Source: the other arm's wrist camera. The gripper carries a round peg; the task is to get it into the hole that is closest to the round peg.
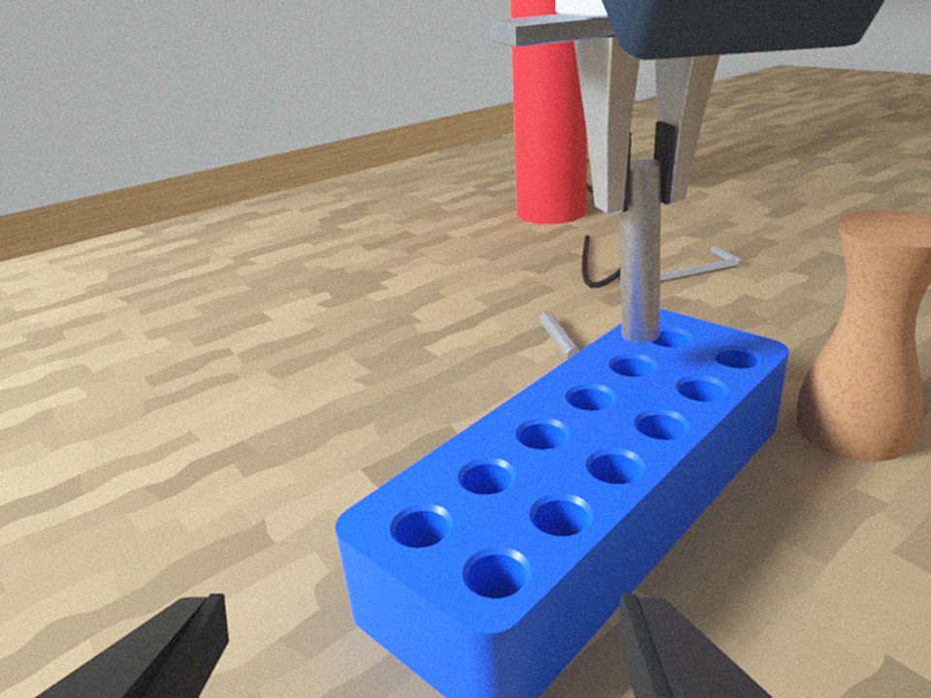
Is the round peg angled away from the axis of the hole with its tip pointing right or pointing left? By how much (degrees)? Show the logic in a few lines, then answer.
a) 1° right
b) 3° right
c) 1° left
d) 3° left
Tip at (640, 334)
50 mm back along its center line: (639, 208)
If it were straight, that would be at (647, 209)
The difference has a component of 7.6 px left
At about 2.91 px/mm, that's 7.6 / 2.91 = 2.6 mm
Its top leans asin(2.6 / 50) = 3° that way, so its tip points right
So: b

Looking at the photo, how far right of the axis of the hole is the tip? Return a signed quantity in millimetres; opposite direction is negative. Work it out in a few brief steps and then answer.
Tip at (640, 334), hole at (632, 364)
Gap along the axis ≈ 16.4 mm
Pushed straight in, it lands at (638, 370)
Its miss has a component of 6.4 px right
Scale that way ≈ 2.57 px/mm
Offset = 6.4 / 2.57 = 2.5 mm
So: 2.5

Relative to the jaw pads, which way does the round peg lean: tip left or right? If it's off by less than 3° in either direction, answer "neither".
neither

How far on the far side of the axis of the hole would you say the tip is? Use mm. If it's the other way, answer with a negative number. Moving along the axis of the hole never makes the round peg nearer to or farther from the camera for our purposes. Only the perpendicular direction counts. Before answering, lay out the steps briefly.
Tip at (640, 334), hole at (632, 364)
Gap along the axis ≈ 16.4 mm
Pushed straight in, it lands at (638, 370)
Its miss has a component of 5.7 px closer to the camera
Scale that way ≈ 1.25 px/mm
Offset = 5.7 / 1.25 = 4.6 mm
So: -4.6
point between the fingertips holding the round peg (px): (640, 204)
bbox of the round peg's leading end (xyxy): [621, 326, 659, 342]
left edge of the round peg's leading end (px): (621, 334)
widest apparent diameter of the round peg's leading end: 38 px
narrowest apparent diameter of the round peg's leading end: 17 px
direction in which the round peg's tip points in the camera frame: [0.12, 0.88, 0.46]
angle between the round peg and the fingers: 3°
